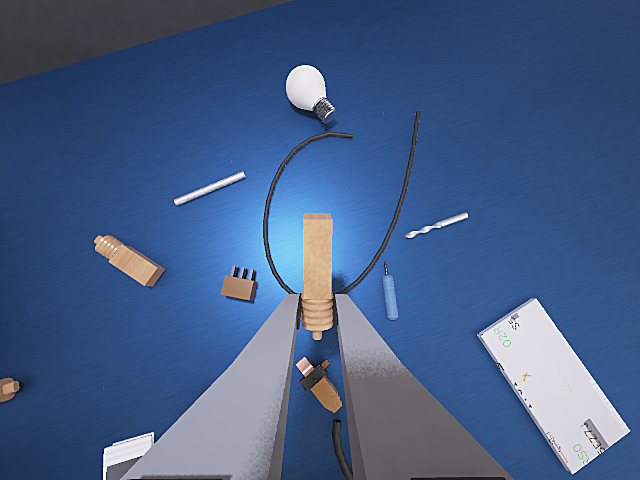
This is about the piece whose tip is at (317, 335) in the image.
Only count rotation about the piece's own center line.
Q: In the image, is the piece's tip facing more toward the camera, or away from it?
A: Away
